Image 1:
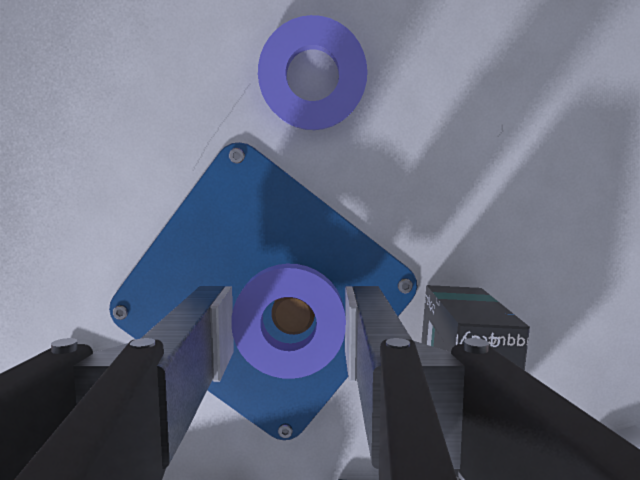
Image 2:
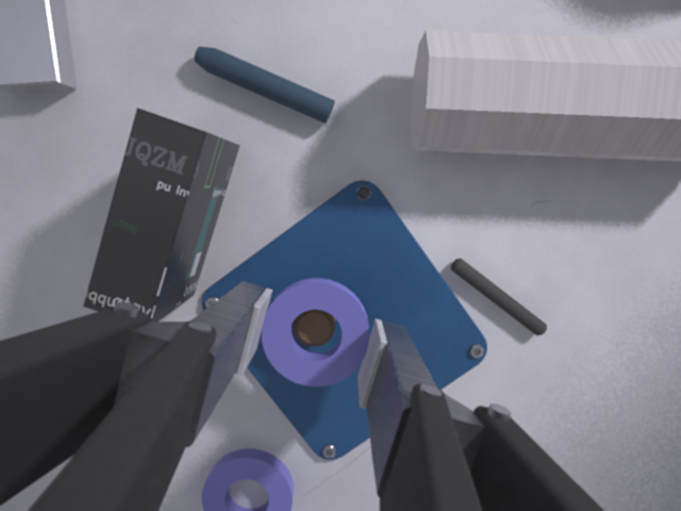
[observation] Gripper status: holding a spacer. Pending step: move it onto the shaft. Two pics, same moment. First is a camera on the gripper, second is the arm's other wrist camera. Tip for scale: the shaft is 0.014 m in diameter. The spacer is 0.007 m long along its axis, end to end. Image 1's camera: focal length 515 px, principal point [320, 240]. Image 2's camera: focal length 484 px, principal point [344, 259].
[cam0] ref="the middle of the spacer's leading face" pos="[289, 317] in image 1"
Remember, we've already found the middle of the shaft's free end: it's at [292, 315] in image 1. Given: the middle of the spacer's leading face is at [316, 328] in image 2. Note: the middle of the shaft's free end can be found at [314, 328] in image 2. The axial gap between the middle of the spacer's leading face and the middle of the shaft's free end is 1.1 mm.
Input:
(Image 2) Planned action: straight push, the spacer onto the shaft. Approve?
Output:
Yes. It's lined up and straight, so slide it straight on.
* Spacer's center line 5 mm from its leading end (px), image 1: [288, 322]
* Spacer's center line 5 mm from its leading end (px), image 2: [315, 333]
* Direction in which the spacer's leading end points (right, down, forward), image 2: [0.00, -0.15, 0.99]
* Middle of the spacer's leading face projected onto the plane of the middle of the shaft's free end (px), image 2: [317, 327]
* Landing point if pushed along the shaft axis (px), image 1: [290, 316]
